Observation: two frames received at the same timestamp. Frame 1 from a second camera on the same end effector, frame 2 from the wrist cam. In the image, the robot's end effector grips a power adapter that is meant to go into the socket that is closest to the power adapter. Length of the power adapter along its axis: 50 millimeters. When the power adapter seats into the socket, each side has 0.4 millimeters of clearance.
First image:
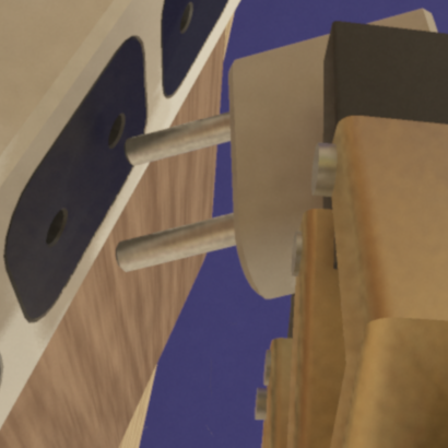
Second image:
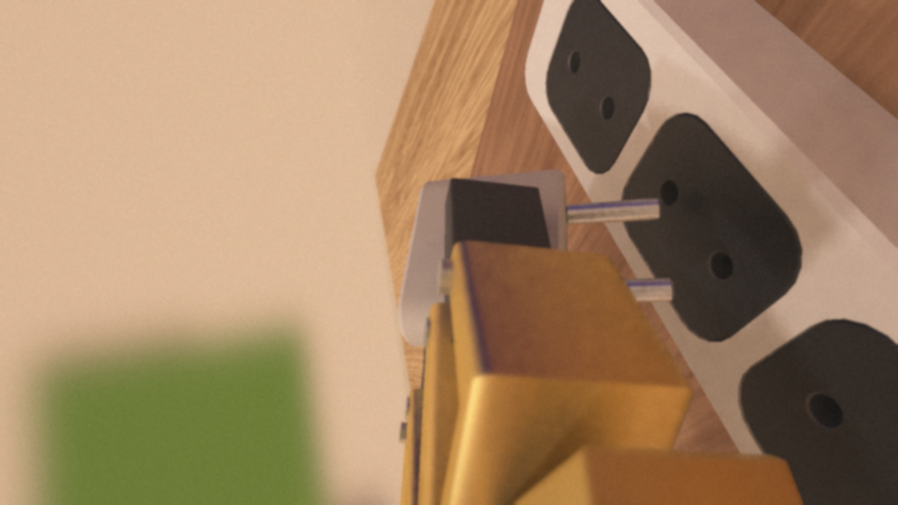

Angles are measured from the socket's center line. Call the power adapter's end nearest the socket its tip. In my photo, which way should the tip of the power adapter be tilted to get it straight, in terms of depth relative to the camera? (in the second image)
Away from the camera

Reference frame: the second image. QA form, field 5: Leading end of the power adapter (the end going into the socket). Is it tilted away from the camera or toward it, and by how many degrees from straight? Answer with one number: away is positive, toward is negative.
-32°

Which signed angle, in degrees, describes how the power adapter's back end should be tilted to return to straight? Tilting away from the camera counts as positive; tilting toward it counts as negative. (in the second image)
-32°

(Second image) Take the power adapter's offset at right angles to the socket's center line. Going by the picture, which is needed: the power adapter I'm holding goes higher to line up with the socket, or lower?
higher

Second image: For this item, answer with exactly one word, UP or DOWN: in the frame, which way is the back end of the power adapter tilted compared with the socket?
UP

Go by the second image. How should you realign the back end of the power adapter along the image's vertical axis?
Tilt it down
